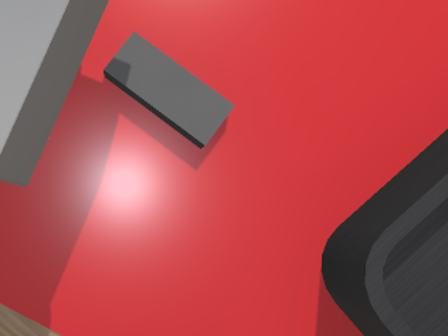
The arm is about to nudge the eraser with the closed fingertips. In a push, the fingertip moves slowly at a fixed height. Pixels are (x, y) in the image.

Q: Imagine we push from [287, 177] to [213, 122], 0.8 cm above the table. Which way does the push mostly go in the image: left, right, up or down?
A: left

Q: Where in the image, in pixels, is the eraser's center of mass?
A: [167, 90]

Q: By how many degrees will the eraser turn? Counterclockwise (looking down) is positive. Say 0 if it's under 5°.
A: 0
